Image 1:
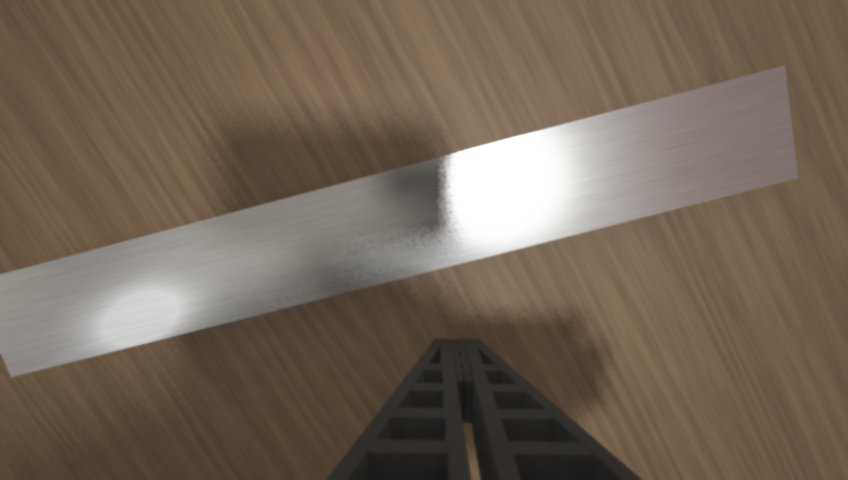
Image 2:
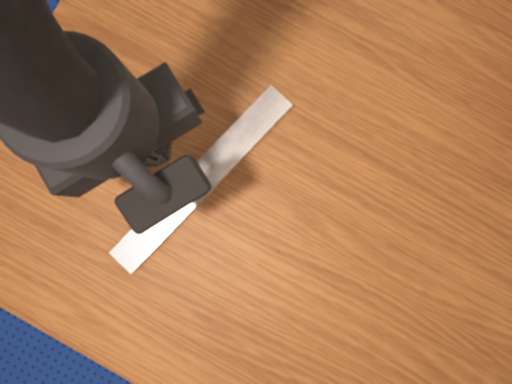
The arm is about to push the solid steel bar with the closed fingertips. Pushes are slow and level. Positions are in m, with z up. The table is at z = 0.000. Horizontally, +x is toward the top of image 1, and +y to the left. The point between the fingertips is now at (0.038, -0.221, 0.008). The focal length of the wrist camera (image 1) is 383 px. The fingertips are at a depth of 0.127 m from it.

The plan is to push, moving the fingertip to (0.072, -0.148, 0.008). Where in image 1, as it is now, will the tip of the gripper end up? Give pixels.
(231, 254)

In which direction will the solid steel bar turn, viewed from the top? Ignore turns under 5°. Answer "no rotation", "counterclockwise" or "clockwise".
clockwise

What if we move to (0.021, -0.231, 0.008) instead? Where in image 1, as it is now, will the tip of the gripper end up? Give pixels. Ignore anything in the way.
(486, 403)
